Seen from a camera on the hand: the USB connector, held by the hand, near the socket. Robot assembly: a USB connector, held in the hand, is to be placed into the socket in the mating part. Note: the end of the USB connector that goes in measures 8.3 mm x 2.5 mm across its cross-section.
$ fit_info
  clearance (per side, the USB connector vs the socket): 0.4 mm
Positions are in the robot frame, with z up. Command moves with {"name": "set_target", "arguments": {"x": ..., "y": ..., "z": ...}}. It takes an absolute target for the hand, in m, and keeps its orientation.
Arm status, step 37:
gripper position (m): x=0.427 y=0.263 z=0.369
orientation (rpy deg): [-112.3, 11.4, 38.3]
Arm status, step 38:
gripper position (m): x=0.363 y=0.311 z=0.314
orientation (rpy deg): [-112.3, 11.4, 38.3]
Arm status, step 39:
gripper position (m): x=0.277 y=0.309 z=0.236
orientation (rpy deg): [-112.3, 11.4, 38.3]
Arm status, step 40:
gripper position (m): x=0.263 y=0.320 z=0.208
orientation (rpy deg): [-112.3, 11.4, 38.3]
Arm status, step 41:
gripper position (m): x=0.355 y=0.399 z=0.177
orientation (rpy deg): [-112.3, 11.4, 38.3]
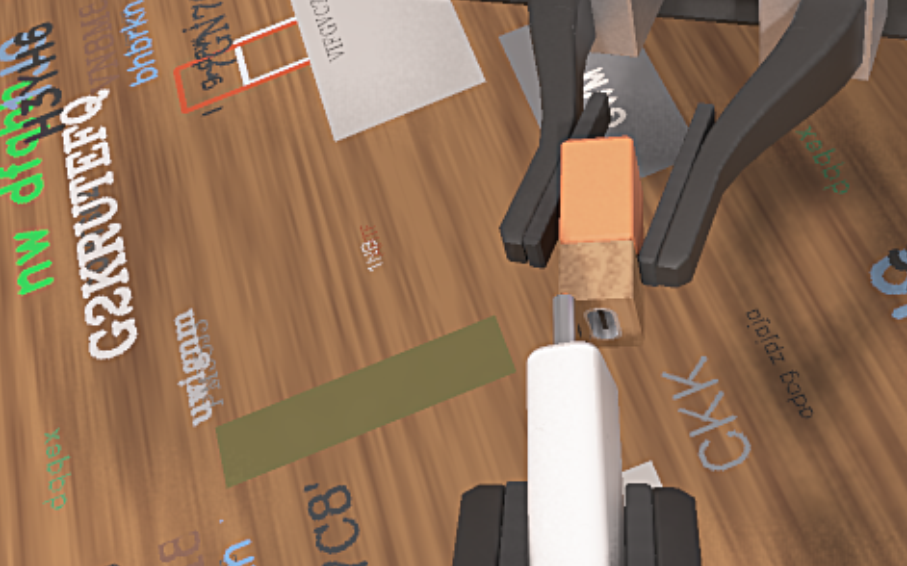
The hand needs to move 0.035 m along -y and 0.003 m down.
{"name": "set_target", "arguments": {"x": 0.355, "y": 0.364, "z": 0.174}}

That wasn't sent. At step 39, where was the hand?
x=0.277 y=0.309 z=0.236
